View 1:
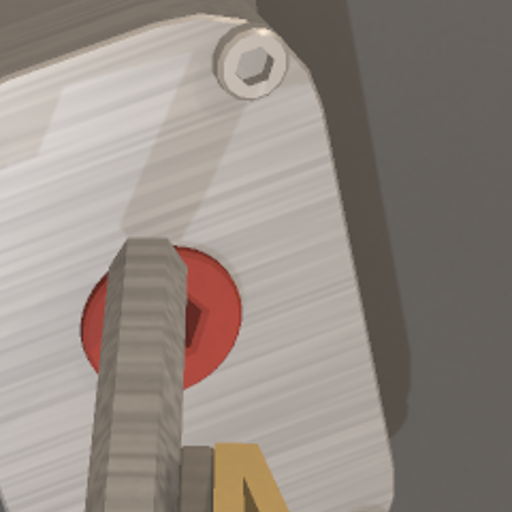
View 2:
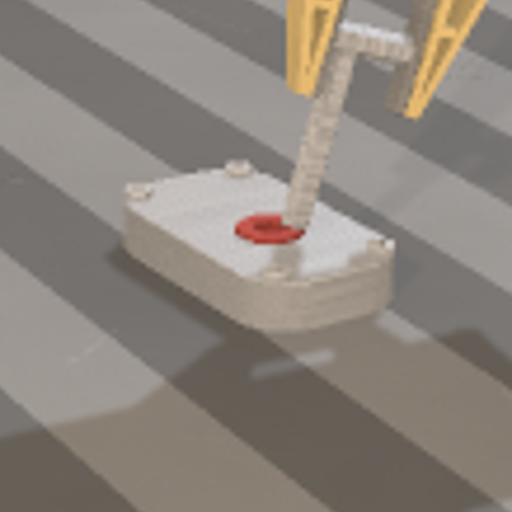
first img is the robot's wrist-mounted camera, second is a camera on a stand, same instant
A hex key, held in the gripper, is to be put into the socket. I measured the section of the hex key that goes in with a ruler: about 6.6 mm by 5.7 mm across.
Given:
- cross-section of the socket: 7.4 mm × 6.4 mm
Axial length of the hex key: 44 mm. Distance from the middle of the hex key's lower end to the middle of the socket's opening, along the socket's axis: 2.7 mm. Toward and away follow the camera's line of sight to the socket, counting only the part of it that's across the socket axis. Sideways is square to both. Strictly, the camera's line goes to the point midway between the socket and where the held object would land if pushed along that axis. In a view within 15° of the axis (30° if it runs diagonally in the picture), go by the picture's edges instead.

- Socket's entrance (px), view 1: (164, 327)
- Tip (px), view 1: (148, 264)
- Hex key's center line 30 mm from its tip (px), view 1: (132, 494)
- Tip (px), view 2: (293, 226)
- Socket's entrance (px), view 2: (270, 225)
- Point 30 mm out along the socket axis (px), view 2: (272, 89)
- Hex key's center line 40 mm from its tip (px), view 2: (346, 39)
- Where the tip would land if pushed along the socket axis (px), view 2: (293, 238)
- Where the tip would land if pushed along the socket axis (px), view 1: (139, 250)
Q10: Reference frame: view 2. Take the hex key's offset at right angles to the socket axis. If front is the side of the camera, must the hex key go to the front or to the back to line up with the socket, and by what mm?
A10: To the back, 6.6 mm.
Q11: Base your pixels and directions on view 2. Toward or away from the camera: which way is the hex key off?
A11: Toward the camera
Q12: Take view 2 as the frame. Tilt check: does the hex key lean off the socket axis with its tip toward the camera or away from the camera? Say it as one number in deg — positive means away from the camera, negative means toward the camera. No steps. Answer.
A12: -11
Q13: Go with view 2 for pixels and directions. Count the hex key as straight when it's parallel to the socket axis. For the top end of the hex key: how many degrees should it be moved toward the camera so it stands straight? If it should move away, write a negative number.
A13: +11°
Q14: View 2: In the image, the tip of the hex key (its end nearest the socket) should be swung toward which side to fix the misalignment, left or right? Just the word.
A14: right
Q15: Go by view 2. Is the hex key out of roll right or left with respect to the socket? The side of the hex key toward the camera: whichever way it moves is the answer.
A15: Left
